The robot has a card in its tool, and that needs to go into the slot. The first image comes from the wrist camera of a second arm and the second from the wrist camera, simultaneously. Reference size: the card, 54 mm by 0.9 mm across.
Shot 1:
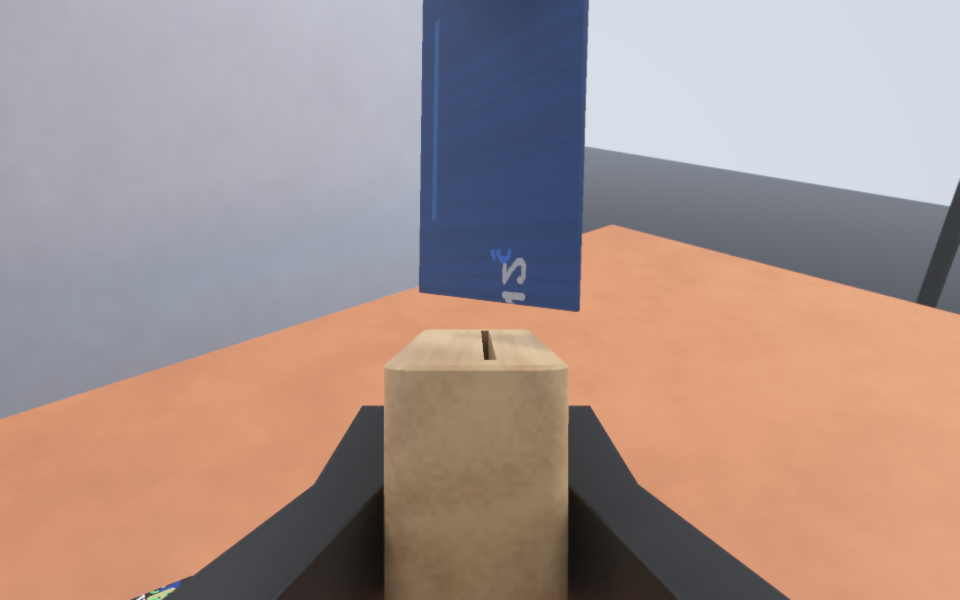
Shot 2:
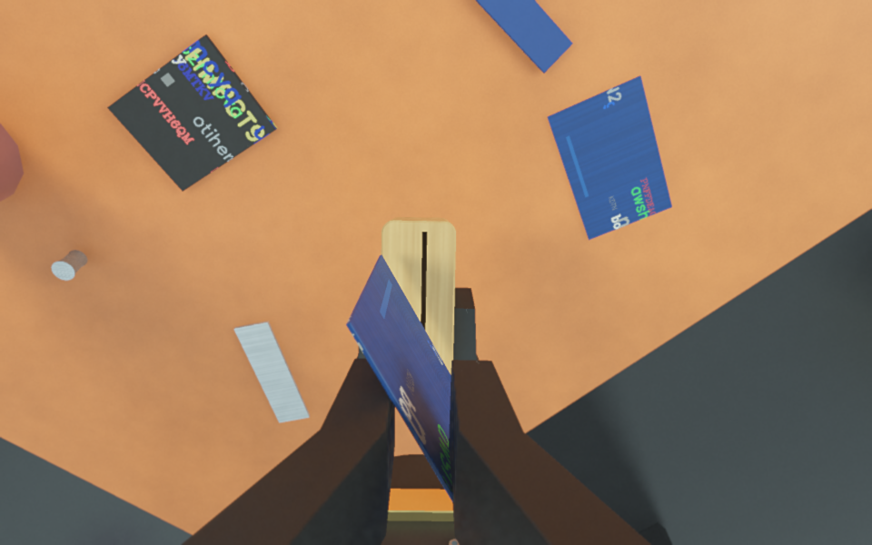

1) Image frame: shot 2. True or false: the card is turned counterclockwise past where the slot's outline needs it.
True
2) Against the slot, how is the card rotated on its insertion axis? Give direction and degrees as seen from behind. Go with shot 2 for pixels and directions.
Anticlockwise 30°
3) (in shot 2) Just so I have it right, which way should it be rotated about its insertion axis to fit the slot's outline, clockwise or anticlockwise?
Clockwise
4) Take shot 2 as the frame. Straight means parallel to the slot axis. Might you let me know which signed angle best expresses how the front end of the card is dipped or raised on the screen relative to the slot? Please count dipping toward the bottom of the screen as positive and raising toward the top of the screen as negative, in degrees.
-2°
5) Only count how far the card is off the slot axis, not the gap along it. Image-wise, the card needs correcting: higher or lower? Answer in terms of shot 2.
Higher
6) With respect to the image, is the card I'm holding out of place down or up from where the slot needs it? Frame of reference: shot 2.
down
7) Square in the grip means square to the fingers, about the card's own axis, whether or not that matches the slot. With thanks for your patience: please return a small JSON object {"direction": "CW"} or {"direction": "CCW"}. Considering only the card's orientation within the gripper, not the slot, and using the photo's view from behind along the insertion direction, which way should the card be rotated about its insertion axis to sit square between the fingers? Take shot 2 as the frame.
{"direction": "CW"}
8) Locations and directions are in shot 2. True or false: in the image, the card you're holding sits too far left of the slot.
True
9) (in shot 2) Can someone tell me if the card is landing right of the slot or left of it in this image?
It's landing left of it.
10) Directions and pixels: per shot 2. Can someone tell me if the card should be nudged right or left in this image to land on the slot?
It should be nudged right.
